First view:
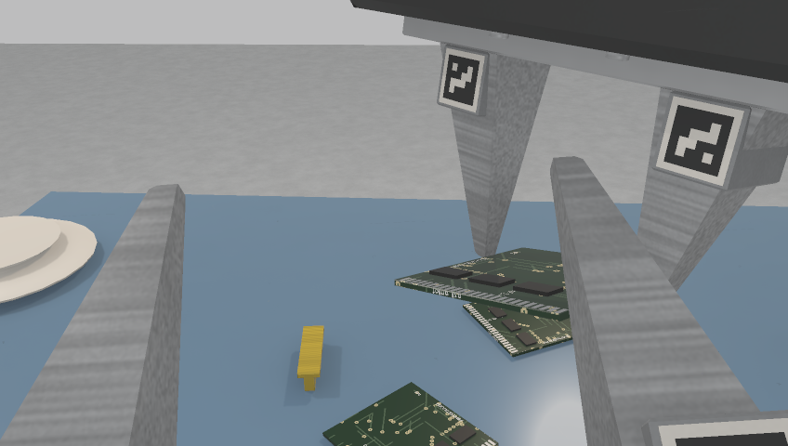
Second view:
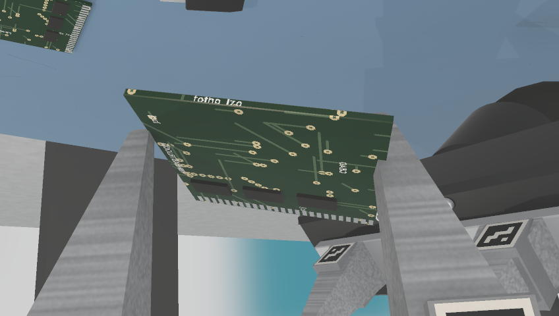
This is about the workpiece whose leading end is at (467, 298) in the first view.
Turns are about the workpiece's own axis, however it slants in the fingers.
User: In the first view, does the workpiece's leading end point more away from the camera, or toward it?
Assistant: toward

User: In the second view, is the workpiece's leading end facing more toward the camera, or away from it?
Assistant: away

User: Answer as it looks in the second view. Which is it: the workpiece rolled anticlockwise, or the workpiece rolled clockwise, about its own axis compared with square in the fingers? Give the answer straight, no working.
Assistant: clockwise
